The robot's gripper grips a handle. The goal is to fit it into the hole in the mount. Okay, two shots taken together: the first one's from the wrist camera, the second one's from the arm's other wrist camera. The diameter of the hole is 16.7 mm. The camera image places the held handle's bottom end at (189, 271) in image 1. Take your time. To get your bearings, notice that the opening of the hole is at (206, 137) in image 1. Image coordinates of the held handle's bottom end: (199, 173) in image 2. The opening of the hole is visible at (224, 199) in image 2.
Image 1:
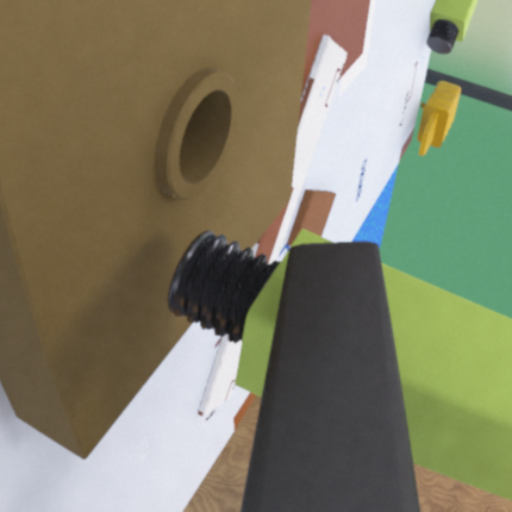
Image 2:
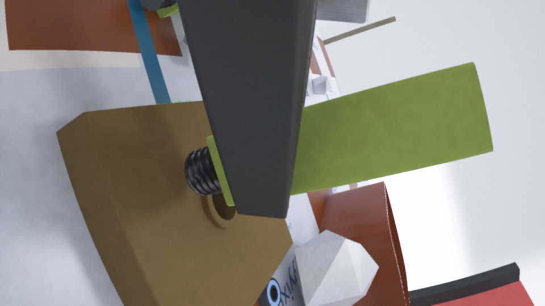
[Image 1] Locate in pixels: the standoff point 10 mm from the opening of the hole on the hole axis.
(258, 155)
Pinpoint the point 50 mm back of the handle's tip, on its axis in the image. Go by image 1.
(467, 394)
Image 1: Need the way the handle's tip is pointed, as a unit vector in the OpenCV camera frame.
[-0.91, -0.38, 0.18]
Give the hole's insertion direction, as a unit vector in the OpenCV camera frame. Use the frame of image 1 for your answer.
[-0.90, -0.33, 0.27]
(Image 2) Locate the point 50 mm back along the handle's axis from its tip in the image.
(346, 136)
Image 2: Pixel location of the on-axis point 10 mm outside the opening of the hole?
(246, 194)
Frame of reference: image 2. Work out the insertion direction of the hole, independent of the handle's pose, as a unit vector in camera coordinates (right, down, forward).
[-0.89, 0.27, 0.37]
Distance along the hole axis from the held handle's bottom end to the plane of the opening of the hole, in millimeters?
5.2 mm
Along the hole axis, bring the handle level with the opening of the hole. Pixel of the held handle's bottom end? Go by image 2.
(188, 176)
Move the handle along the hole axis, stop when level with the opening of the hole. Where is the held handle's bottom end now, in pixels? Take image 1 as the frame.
(164, 259)
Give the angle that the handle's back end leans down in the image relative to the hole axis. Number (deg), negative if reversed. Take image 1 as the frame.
2.2
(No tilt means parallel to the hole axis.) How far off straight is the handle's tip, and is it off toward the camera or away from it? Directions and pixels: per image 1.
5.2°, toward the camera
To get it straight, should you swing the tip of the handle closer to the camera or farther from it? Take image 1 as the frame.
farther
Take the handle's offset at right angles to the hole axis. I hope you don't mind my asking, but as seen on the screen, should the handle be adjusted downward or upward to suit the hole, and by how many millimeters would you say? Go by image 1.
Upward, 21.9 mm
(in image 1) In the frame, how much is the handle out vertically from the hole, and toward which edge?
21.9 mm, toward the bottom edge
